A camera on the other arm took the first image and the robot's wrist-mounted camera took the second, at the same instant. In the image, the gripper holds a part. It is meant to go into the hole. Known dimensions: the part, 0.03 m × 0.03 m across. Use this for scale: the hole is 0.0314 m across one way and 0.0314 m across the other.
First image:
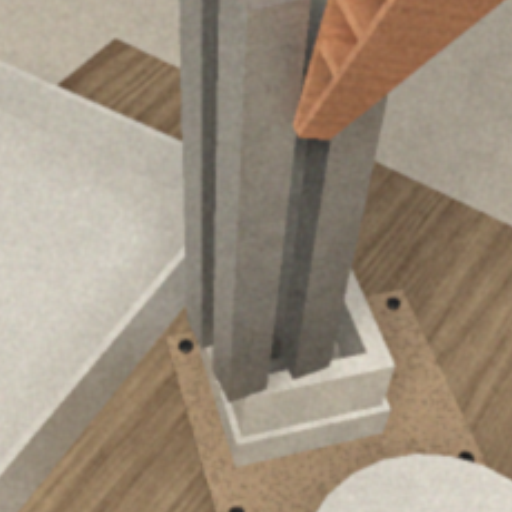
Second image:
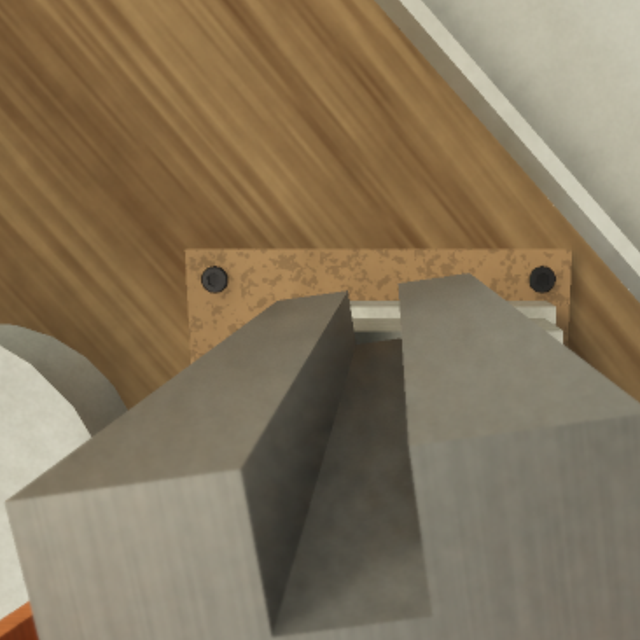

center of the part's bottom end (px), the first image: [257, 342]
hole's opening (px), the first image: [297, 320]
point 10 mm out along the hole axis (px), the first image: [300, 298]
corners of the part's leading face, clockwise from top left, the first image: [186, 319], [283, 287], [329, 367], [228, 403]
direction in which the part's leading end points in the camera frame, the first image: [-0.04, 0.54, 0.84]
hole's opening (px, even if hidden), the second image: [425, 464]
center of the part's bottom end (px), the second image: [386, 382]
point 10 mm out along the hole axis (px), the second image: [427, 479]
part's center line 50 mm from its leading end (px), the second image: [383, 453]
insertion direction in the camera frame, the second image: [0.00, -0.27, 0.96]
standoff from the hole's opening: 2.2 mm
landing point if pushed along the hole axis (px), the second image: [386, 380]
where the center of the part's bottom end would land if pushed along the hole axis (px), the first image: [256, 347]
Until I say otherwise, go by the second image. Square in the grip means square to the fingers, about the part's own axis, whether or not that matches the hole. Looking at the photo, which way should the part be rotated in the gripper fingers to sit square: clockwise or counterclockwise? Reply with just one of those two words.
clockwise
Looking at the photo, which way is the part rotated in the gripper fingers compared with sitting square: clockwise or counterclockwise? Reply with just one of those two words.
counterclockwise
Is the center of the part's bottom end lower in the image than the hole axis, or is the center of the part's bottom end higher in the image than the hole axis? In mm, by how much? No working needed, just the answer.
higher, 13.8 mm
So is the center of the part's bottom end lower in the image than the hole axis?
no
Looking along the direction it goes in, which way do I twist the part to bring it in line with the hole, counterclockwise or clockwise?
Twist it 8° clockwise.
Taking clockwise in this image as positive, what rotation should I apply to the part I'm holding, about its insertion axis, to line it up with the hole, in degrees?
+8°
